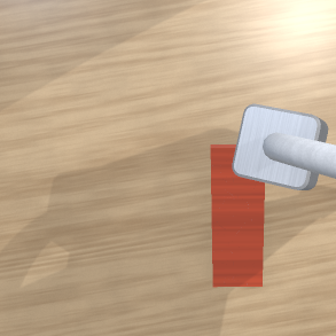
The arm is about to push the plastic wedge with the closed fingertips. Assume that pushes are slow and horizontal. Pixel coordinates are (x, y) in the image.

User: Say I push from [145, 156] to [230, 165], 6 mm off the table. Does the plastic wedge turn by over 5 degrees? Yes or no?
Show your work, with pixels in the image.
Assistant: In the image, it goes mostly right.
The center of mass is at [237, 196].
The push's line passes above the center of mass.
Pushing right, above the center of mass, turns it clockwise.
Answer: Yes
